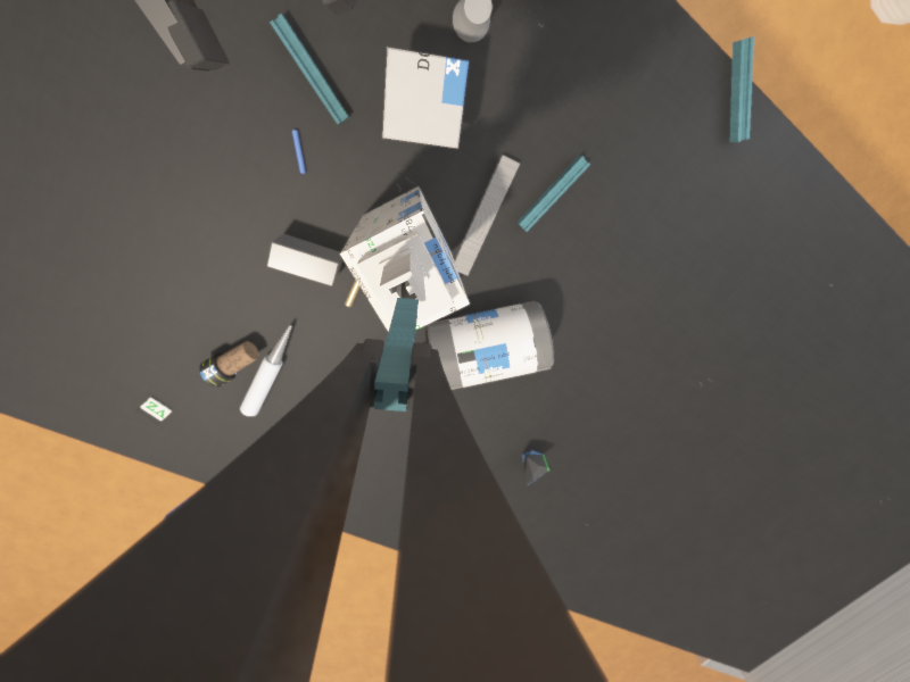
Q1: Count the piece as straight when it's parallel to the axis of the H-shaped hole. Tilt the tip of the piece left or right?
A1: Left
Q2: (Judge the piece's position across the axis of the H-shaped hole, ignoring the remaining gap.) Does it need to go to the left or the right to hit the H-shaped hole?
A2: left
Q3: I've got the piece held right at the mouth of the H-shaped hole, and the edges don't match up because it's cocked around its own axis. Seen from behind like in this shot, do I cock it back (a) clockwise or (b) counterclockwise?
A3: b
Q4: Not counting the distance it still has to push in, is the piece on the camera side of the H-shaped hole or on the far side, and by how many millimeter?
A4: On the far side, 3.3 mm.
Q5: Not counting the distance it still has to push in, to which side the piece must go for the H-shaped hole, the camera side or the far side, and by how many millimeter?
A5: To the camera side, 3.3 mm.
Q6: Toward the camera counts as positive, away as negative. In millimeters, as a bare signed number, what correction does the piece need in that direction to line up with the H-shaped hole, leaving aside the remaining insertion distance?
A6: 3.3
